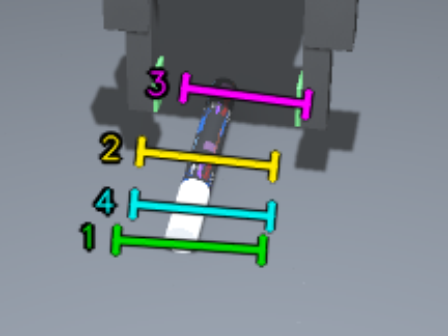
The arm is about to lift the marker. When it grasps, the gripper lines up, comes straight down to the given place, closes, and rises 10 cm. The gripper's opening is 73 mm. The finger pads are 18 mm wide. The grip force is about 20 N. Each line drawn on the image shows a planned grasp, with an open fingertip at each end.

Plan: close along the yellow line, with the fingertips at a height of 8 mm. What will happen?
It's held firmly, and lifts cleanly.
